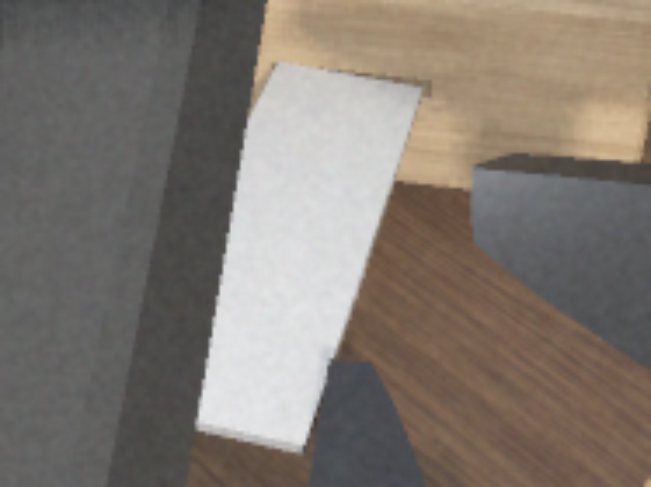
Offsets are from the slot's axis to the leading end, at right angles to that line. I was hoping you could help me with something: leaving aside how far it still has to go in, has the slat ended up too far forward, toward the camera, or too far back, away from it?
forward
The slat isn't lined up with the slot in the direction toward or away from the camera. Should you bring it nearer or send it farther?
Farther
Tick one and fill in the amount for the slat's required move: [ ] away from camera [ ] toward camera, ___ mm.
Away from camera, 2 mm
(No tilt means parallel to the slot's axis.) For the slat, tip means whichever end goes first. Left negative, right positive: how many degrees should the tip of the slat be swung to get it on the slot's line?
-5°
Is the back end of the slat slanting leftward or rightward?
It slants leftward.
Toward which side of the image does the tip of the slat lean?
Right
